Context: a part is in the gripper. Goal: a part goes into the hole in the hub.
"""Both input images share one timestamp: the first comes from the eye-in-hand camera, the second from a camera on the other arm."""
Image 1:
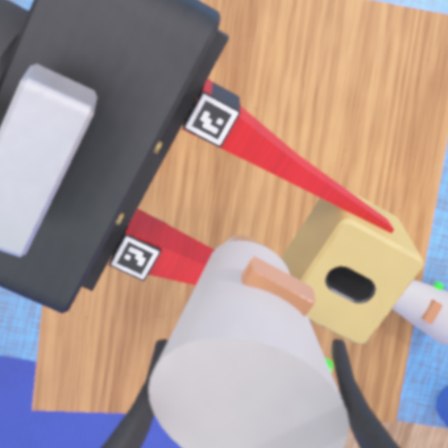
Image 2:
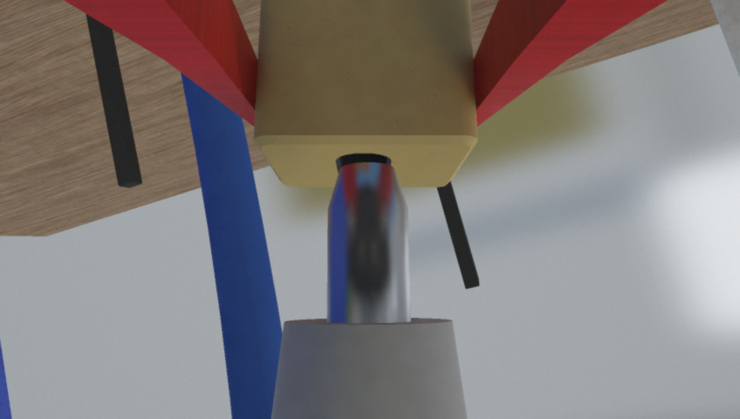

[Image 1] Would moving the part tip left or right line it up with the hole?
Right

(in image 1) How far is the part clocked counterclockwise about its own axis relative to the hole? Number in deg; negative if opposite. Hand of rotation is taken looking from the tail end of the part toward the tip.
-1

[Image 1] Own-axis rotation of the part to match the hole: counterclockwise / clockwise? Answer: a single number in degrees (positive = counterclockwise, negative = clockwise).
1

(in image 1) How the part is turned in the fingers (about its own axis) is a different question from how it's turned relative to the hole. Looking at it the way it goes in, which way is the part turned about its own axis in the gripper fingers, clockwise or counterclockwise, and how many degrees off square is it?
31° clockwise

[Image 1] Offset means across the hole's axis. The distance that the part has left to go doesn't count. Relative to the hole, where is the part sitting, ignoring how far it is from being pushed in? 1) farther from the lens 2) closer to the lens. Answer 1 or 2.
2

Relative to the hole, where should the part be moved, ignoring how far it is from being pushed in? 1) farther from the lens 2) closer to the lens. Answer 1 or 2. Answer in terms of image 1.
1

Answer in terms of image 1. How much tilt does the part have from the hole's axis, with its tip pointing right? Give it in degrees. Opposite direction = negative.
-1
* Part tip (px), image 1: x=250, y=247
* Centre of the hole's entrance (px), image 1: x=350, y=285
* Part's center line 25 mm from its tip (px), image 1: x=250, y=278
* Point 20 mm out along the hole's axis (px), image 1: x=358, y=309
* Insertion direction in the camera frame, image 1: [0.01, -0.33, 0.94]
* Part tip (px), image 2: x=366, y=176
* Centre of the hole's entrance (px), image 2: x=363, y=167
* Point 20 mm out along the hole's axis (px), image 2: x=363, y=244
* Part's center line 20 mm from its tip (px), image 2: x=367, y=313
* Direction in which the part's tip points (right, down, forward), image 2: [-0.01, -0.98, 0.21]
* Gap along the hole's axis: 16.1 mm
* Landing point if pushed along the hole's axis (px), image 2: x=366, y=77
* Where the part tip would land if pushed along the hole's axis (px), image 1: x=250, y=231

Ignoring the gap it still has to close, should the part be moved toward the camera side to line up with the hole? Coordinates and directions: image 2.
No
